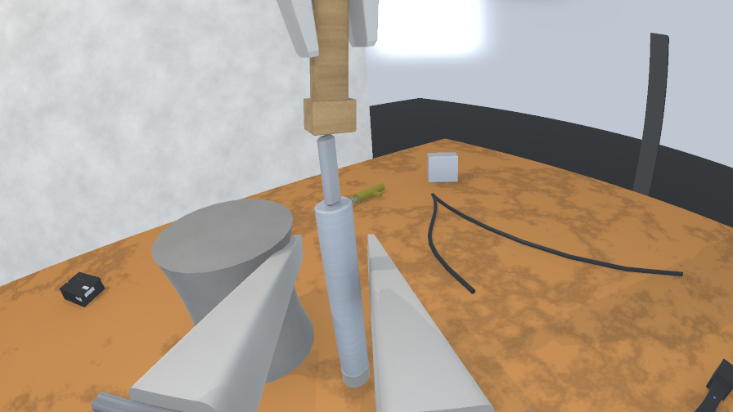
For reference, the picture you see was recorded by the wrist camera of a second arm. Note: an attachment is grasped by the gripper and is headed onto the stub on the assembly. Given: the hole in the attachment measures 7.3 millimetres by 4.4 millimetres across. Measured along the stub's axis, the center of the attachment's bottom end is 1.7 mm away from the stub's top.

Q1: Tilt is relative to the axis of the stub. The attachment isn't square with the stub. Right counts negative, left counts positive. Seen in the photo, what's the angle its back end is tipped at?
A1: -5°

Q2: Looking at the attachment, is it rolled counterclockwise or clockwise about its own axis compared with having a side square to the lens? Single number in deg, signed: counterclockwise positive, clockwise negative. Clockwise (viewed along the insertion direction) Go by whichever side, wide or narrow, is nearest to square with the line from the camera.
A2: 19

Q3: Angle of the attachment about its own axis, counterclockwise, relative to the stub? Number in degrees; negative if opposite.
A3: -29

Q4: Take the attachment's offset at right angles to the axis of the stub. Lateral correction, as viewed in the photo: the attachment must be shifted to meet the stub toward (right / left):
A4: Left

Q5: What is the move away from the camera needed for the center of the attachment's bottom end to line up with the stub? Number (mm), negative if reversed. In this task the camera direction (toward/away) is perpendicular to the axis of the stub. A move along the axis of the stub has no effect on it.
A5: 0

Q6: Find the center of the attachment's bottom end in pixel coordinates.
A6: [329, 130]

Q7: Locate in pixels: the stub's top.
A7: [325, 135]

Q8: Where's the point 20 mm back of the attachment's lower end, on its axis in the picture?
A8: [329, 68]

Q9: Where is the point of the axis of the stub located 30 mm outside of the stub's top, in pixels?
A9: [316, 43]

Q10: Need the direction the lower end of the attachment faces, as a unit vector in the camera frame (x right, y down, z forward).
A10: [-0.01, 0.91, 0.41]

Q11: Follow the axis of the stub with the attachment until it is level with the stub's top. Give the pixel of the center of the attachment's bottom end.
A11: [330, 135]

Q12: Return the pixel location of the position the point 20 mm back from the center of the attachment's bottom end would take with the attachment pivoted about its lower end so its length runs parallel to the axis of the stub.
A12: [323, 69]
